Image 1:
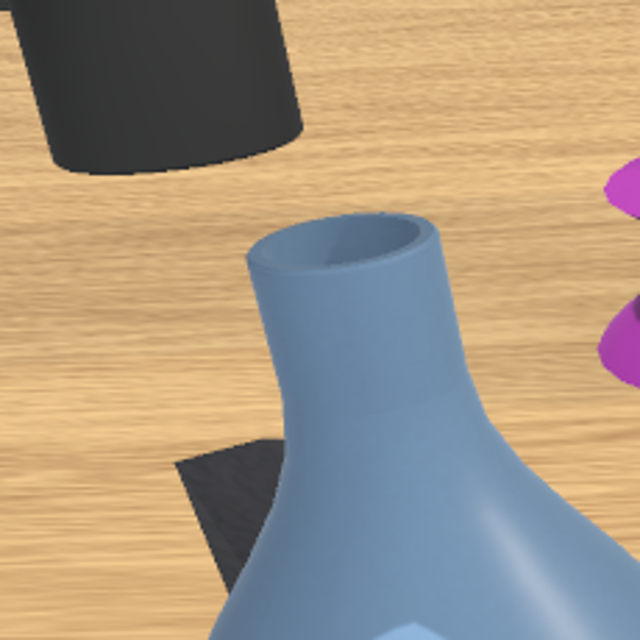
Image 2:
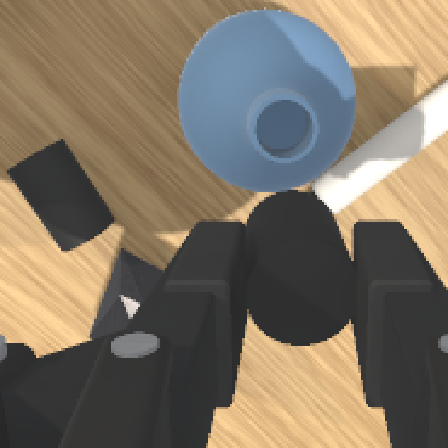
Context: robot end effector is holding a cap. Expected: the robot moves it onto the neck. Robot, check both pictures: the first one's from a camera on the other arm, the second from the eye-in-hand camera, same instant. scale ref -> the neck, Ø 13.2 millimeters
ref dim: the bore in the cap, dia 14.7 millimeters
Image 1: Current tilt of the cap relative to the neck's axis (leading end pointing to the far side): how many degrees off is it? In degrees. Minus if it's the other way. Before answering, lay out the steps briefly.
If it were straight, the cap would be seen about 77° from end-on
It's seen about 80° from end-on
Its back end leans 80 - 77 = 3° to the far side, so its leading end points to the near side
=> -3

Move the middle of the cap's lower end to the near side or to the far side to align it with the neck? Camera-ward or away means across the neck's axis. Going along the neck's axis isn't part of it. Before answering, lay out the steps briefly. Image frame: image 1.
Leading end at [180, 147], neck at [341, 240]
Gap along the axis ≈ 3.6 mm
Pushed straight on, it lands at [194, 197]
Its miss has a component of 65.9 px to the far side
Scale that way ≈ 3.86 px/mm
Offset = 65.9 / 3.86 = 17.1 mm
=> near side

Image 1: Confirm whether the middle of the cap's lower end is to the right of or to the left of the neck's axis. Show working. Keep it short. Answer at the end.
Leading end at [180, 147], neck at [341, 240]
Gap along the axis ≈ 3.6 mm
Pushed straight on, it lands at [194, 197]
Its miss has a component of 132.8 px left
Scale that way ≈ 14.4 px/mm
Offset = 132.8 / 14.4 = 9.2 mm
=> left
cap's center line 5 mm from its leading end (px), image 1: [162, 74]
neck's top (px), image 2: [284, 129]
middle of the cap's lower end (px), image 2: [291, 235]
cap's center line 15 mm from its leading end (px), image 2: [297, 265]
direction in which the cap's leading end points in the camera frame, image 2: [-0.08, -0.35, 0.93]
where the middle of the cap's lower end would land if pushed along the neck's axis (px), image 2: [289, 229]
